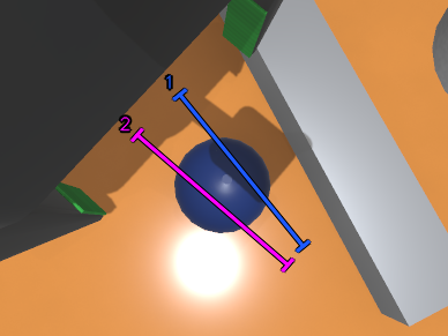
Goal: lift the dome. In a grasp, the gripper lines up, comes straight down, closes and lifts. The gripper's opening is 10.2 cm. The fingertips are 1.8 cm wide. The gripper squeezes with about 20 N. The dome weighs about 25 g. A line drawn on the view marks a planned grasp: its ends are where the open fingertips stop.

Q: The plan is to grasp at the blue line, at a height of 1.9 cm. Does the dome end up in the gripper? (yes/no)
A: no
